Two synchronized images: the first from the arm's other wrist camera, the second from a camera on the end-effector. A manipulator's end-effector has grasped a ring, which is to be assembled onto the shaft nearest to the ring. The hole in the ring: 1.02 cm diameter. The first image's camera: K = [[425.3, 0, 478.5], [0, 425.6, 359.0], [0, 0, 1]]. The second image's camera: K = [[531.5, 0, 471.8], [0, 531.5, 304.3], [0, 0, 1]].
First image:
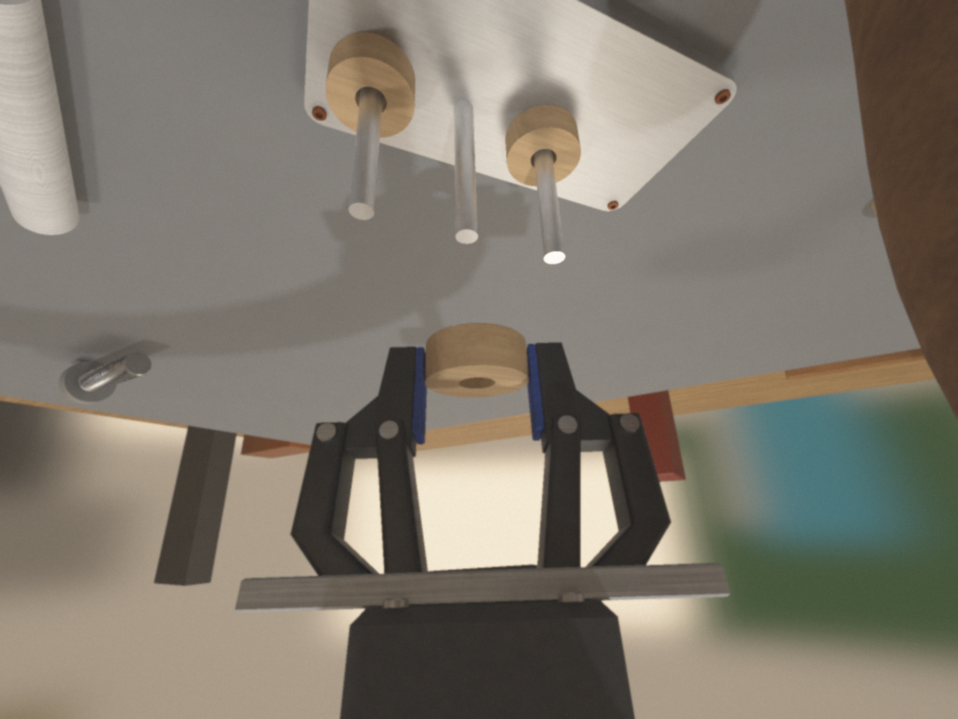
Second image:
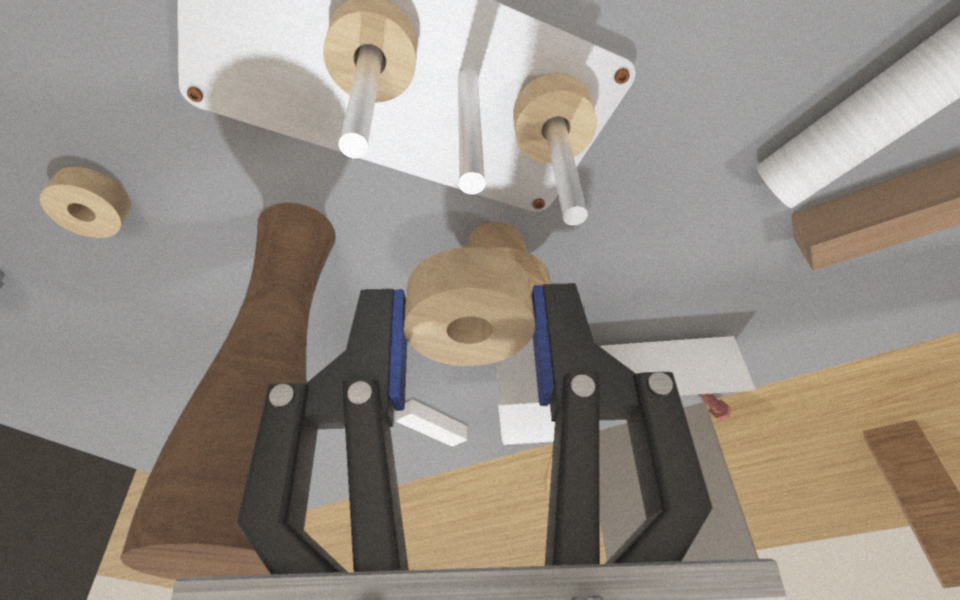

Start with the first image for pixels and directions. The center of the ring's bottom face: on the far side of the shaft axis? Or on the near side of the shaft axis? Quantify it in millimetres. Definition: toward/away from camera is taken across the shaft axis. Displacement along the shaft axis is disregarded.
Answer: 1 mm to the near side

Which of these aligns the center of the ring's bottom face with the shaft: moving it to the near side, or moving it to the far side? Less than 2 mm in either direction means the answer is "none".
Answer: none
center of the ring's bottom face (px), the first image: [475, 344]
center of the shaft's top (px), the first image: [466, 236]
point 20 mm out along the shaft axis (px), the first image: [468, 291]
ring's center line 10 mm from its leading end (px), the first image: [476, 377]
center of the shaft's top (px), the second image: [472, 183]
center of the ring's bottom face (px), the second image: [468, 290]
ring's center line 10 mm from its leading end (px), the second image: [469, 324]
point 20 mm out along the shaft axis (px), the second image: [474, 233]
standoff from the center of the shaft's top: 38 mm
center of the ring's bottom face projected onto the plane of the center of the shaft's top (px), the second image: [465, 186]
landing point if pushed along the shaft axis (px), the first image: [472, 234]

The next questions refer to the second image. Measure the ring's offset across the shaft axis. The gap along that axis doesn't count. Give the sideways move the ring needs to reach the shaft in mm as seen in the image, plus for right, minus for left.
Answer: +2 mm
